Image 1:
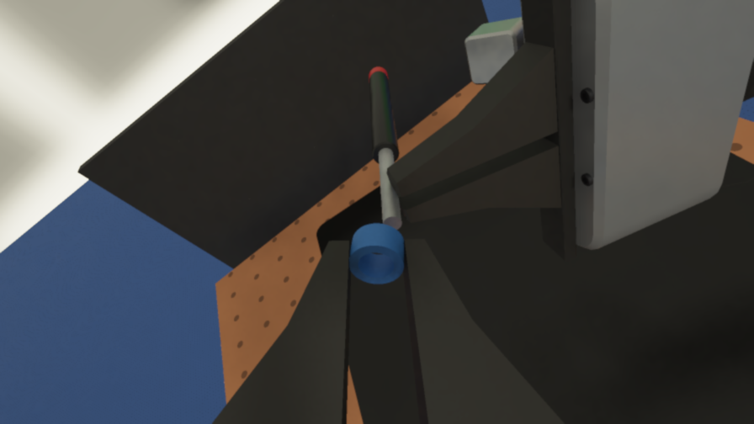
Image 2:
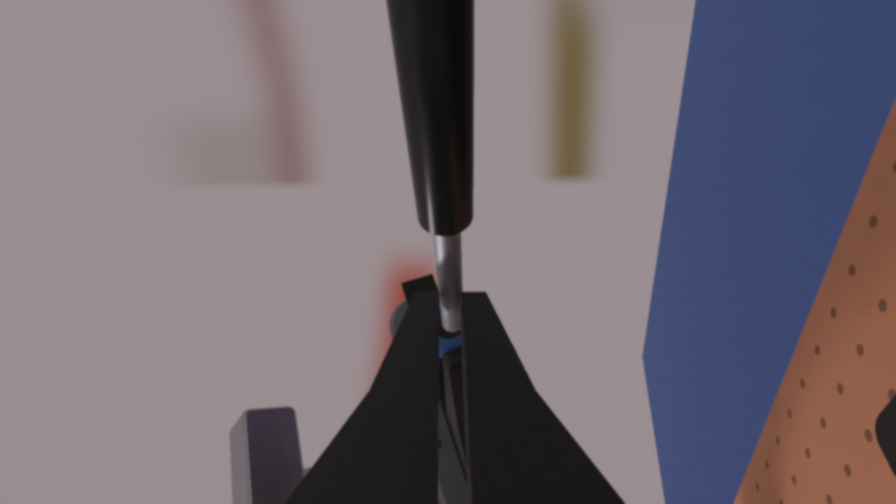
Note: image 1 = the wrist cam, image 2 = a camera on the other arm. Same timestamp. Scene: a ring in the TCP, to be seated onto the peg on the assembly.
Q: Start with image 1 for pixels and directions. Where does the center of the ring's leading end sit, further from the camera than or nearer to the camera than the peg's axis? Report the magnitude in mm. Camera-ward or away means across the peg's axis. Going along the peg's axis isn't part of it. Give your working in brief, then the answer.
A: Image 1: leading end at [378, 242], peg at [392, 223]
Image 2: leading end at [448, 323], peg at [452, 322]
Let g be the gap along the axis, d the offset away from image 1's camera, and s the offset to the right in image 1
s ≈ -5.3 mm
In image 1 it looks 5.8 mm out along the axis: 0.66 g + 0.75 d + 0.02 s = 5.8
In image 2 it looks -1.6 mm across the axis (right is positive): 0.98 d + 0.2 s = -1.6
Solving: g = 9.6 mm, d = -0.6 mm
So: 0.6 mm nearer

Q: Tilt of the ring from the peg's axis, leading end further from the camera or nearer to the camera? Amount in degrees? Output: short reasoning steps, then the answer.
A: Leading end at [378, 242]
10 mm back along its center line: [376, 264]
If it were straight, that would be at [379, 264]
The difference has a component of 0.3 px nearer to the camera
At about 2.19 px/mm, that's 0.3 / 2.19 = 0.1 mm
Its tail end leans asin(0.1 / 10) = 1° that way, so its leading end points further from the camera
So: 1° further

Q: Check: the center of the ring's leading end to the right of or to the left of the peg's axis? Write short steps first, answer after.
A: Leading end at [378, 242], peg at [392, 223]
Gap along the axis ≈ 9.7 mm
Pushed straight on, it lands at [377, 223]
Its miss has a component of 14.9 px to the left
Scale that way ≈ 2.81 px/mm
Offset = 14.9 / 2.81 = 5.3 mm
So: left
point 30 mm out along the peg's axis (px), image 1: [398, 290]
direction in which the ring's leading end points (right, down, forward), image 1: [0.07, -0.62, 0.78]
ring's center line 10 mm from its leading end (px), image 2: [448, 334]
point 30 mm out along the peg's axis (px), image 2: [455, 362]
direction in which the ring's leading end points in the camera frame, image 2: [0.00, -0.53, -0.85]
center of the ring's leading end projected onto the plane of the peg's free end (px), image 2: [446, 308]

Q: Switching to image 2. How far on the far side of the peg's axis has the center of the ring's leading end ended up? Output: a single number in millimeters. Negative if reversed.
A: 5.1

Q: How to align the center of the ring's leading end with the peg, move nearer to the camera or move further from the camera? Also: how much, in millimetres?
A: 5.1 mm nearer

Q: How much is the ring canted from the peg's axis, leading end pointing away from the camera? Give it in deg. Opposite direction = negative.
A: -6
